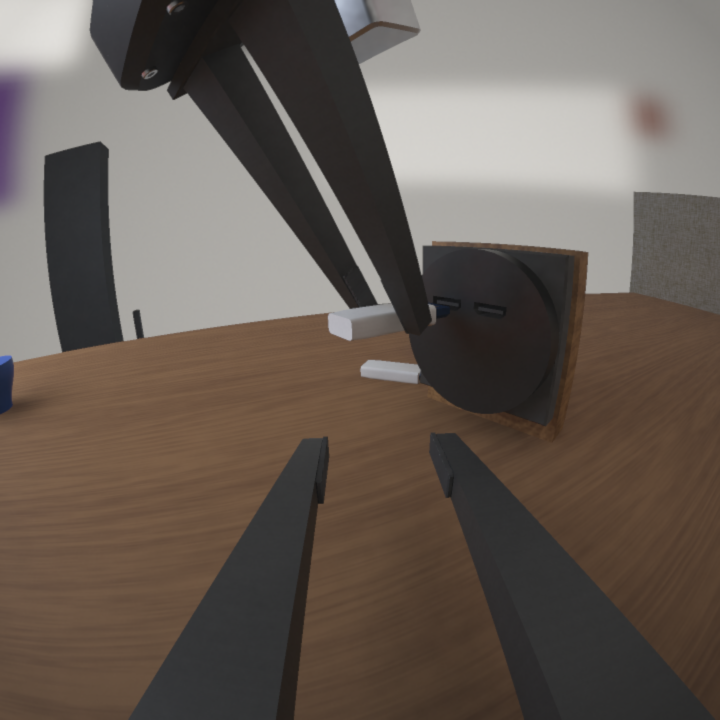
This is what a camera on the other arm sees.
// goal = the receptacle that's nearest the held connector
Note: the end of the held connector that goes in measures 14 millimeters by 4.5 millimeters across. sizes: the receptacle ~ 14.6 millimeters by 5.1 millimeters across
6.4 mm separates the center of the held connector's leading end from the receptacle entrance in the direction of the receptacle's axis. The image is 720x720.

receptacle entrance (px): [446, 303]
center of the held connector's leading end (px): [437, 309]
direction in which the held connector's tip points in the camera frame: [0.83, -0.20, 0.52]
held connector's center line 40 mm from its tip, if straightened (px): [366, 325]
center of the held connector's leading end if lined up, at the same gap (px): [437, 305]
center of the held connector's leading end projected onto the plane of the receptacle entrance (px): [446, 307]
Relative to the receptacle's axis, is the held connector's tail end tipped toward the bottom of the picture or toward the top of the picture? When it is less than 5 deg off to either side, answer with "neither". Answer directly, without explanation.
neither
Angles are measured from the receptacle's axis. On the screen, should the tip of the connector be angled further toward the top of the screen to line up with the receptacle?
Yes
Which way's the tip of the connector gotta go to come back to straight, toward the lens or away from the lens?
Away
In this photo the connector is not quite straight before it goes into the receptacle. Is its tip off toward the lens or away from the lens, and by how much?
Toward the lens, 7.8°
